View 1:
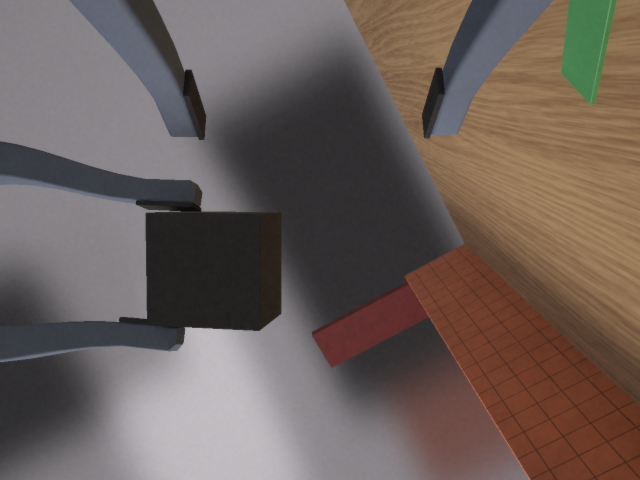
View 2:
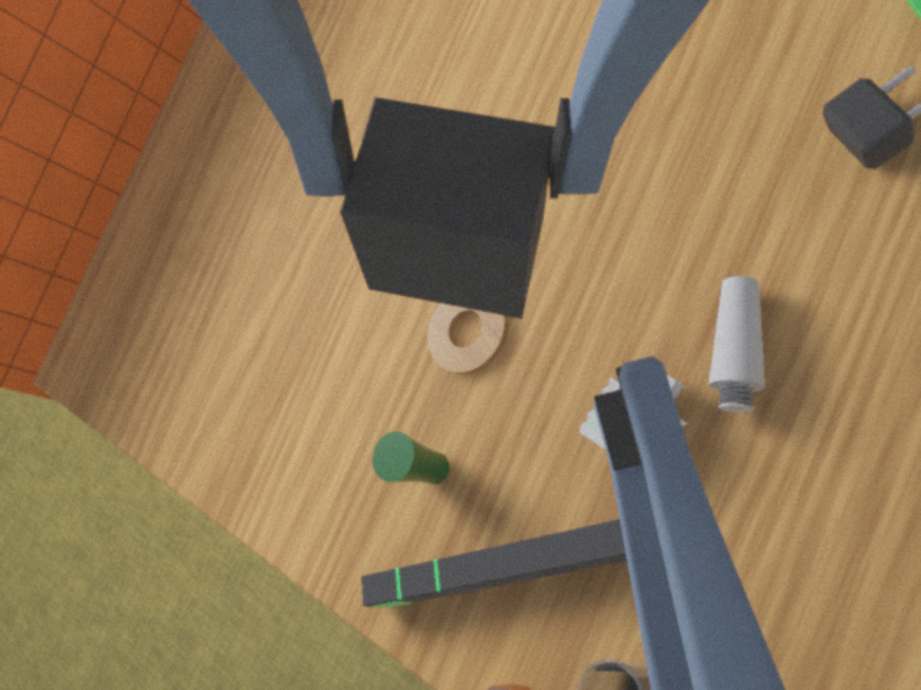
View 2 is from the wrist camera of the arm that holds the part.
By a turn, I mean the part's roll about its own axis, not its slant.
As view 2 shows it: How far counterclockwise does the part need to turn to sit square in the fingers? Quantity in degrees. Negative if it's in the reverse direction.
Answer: 13

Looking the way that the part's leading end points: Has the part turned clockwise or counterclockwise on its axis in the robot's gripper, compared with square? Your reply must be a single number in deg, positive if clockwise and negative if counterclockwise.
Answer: 13

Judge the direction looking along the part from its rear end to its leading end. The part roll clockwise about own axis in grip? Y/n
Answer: yes

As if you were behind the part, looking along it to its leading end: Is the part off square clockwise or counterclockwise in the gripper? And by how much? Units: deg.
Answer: clockwise, 13°
